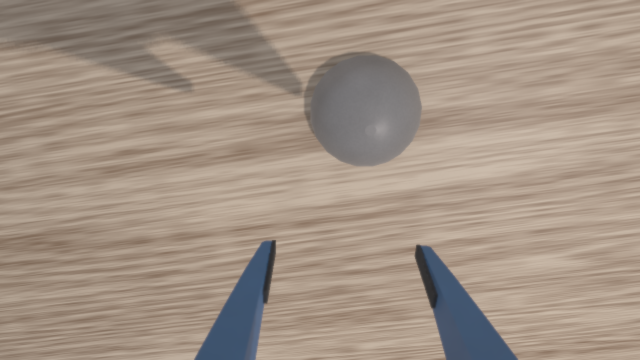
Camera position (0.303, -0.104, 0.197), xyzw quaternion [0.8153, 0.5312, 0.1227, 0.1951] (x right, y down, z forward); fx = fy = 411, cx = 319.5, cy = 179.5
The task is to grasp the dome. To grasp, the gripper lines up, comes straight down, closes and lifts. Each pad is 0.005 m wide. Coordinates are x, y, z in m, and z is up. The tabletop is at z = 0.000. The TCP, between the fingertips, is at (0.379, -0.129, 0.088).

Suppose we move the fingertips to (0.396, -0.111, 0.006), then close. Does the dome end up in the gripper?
No

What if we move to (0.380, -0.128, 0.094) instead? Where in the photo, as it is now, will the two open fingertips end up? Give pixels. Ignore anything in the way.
(279, 260) and (424, 264)

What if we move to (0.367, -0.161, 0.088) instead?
(172, 249) and (310, 253)
